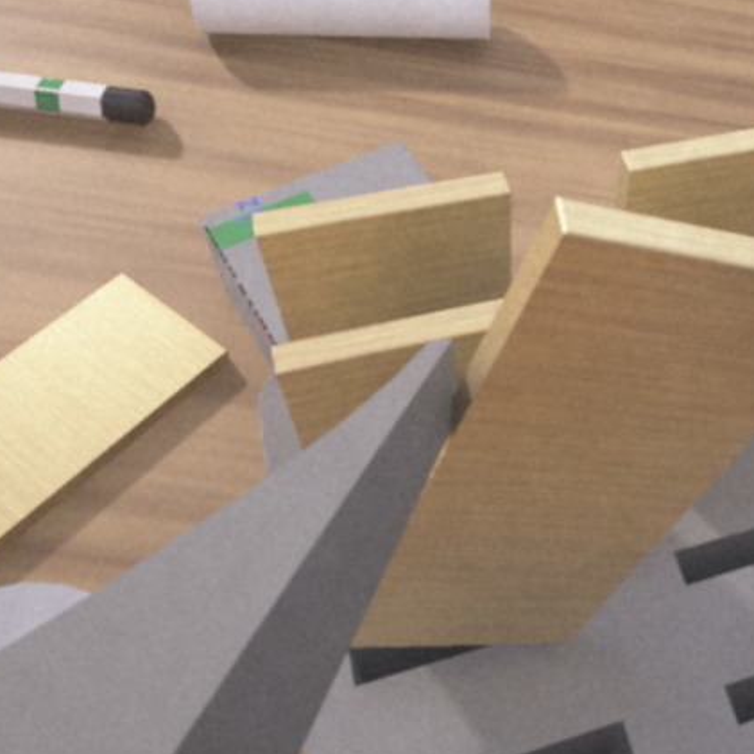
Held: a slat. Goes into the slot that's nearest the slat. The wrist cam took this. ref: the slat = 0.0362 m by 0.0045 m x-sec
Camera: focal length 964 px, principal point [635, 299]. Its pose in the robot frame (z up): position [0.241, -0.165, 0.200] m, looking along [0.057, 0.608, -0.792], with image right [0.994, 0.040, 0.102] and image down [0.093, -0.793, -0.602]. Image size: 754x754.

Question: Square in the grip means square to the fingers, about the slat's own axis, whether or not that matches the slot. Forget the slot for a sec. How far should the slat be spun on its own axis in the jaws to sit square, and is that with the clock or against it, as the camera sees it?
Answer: 13 degrees with the clock
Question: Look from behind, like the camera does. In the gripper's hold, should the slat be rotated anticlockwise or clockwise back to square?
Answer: It should be rotated clockwise by 13 degrees.
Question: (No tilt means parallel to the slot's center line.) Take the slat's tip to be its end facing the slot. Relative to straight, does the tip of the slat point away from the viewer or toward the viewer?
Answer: toward
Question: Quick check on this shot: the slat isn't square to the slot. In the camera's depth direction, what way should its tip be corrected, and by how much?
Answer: Away from the camera, 3°
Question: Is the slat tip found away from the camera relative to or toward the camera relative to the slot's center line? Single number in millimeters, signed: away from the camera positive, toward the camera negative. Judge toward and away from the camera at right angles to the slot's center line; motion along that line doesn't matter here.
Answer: -2
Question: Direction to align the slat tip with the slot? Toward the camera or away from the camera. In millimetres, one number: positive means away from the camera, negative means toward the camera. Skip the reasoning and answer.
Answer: 2
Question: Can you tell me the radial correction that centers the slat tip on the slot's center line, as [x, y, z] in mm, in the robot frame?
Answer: [1.6, 2.3, 0.0]
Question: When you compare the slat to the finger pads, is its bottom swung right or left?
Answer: Left
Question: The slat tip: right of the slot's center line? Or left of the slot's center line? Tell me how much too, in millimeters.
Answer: Left, 2 mm
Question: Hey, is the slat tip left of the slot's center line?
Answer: Yes
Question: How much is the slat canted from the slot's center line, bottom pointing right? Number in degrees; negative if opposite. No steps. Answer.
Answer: -21
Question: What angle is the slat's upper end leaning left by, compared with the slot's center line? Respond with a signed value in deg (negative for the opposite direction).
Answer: -21
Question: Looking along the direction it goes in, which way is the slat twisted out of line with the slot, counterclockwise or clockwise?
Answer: It's twisted 9° clockwise out of line.
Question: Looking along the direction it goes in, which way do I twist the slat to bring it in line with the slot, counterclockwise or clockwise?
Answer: Twist it 9° counterclockwise.
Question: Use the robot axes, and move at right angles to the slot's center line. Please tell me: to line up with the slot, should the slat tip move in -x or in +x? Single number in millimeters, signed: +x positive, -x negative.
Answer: 2
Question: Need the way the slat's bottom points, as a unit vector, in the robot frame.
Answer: [-0.32, -0.14, -0.93]
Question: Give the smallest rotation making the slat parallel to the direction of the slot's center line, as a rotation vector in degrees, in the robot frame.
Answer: [8, -19, 0]
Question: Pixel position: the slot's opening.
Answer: [471, 631]
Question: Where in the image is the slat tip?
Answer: [457, 631]
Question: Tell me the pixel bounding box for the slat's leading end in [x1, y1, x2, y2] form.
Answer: [337, 616, 567, 648]
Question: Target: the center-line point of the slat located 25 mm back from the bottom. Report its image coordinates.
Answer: [513, 553]
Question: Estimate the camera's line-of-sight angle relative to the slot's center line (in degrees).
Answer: 18°
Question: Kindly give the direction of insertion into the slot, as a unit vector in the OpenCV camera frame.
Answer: [-0.10, 0.60, 0.79]
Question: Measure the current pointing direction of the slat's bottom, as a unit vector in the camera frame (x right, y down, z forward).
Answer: [-0.42, 0.65, 0.63]
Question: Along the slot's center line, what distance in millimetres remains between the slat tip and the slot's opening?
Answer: 7 mm
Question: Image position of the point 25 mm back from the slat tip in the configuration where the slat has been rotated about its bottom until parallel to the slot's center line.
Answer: [449, 569]
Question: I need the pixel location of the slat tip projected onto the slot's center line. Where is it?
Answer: [470, 617]
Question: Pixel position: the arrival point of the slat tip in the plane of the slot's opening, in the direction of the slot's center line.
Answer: [459, 644]
